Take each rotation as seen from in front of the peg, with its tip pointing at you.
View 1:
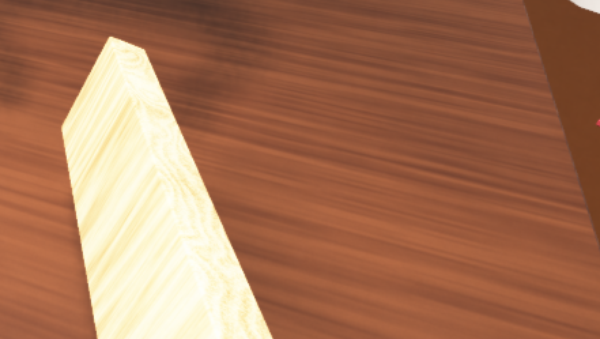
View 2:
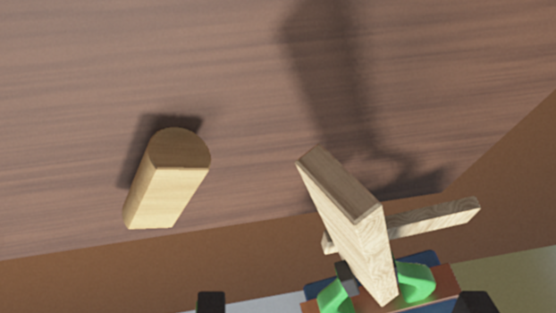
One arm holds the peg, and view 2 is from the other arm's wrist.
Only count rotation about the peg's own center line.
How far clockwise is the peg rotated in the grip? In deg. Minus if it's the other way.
-22

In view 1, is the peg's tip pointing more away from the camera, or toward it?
away
